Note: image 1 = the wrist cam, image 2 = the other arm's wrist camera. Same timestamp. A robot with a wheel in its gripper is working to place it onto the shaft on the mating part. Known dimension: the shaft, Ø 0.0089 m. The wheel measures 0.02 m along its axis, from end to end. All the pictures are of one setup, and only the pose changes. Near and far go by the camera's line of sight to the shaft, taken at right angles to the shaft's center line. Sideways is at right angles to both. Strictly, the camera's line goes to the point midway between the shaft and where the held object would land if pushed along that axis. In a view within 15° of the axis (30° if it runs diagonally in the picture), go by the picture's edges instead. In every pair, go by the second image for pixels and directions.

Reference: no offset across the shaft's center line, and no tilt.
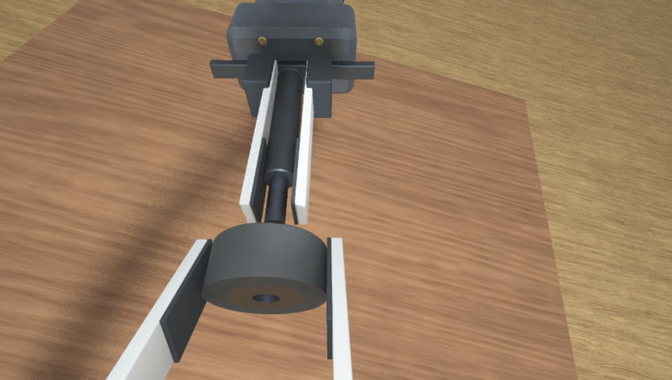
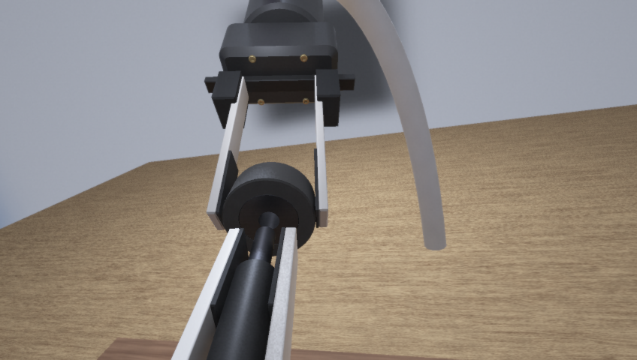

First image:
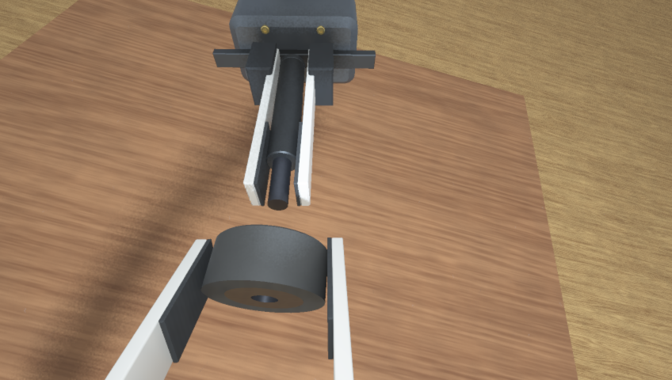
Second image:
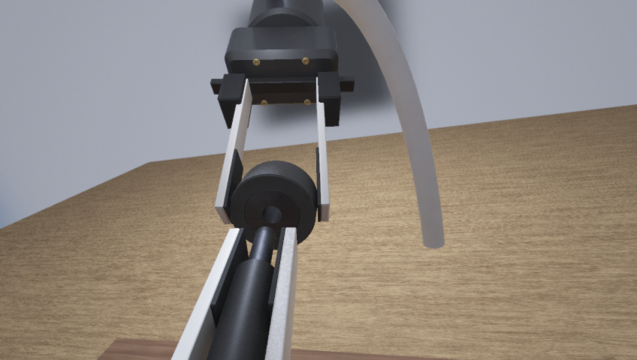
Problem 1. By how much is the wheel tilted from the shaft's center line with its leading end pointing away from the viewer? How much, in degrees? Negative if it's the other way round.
-1
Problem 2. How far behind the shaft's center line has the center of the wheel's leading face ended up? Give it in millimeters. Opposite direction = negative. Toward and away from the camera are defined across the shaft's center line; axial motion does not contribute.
2

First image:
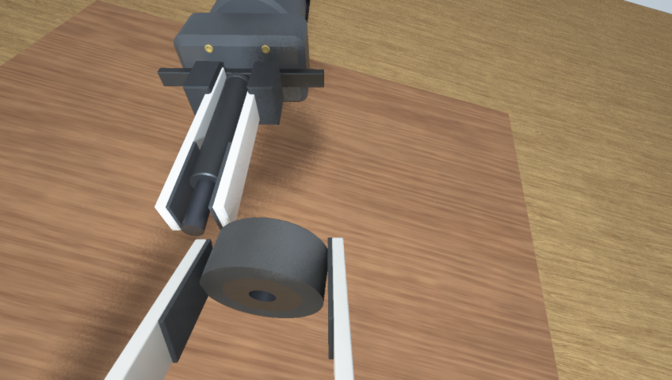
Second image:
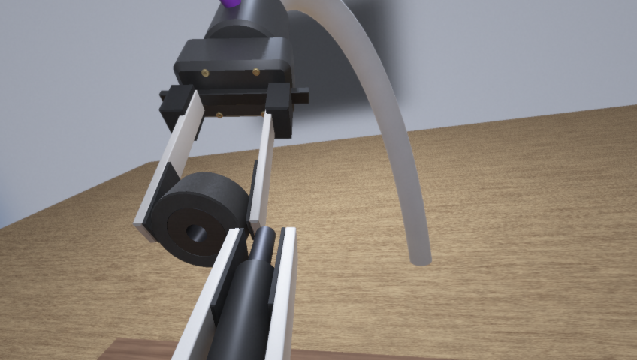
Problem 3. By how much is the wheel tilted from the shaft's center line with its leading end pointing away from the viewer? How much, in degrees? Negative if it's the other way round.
5
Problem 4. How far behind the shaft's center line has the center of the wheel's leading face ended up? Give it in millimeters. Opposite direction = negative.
18

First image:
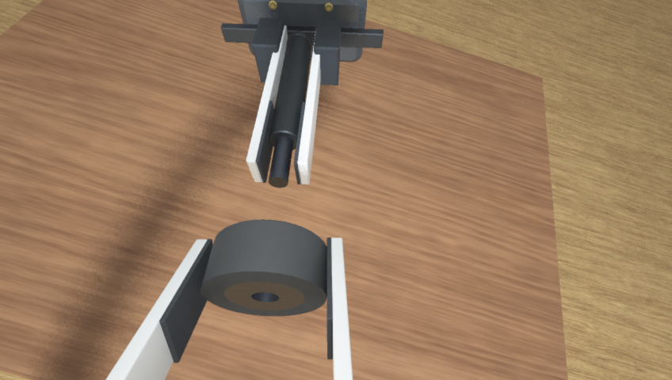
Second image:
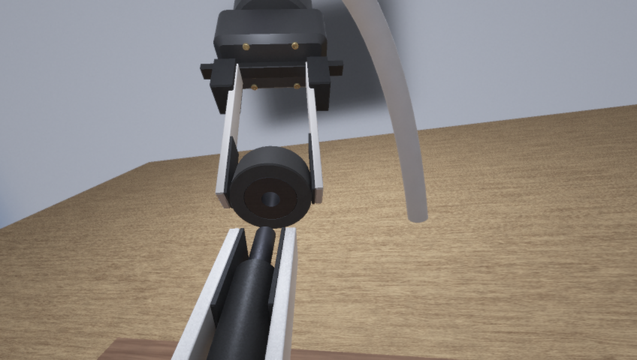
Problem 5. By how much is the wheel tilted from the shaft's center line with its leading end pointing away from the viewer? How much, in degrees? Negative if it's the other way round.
7
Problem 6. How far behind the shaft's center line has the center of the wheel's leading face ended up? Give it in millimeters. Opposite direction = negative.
1

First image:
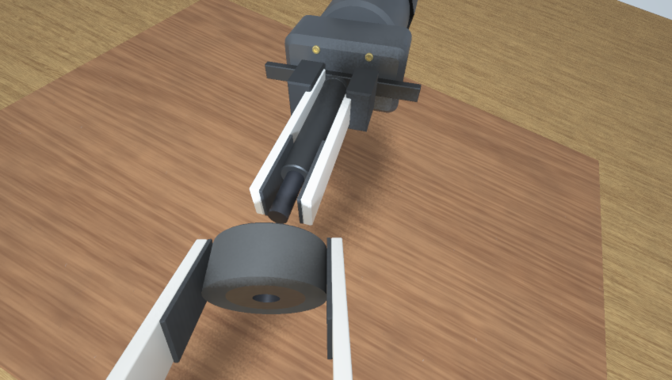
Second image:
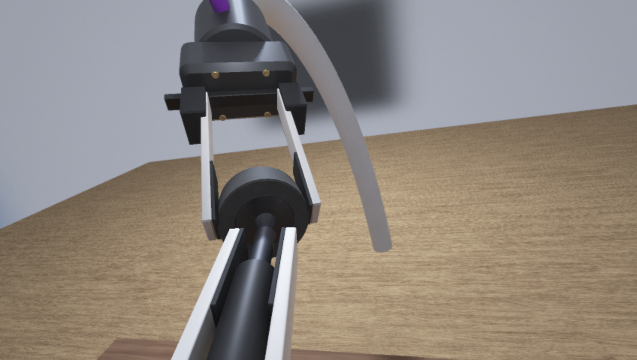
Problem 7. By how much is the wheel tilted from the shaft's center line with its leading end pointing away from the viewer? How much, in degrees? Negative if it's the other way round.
-9
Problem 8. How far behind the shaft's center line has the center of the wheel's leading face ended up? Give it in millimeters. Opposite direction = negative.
3
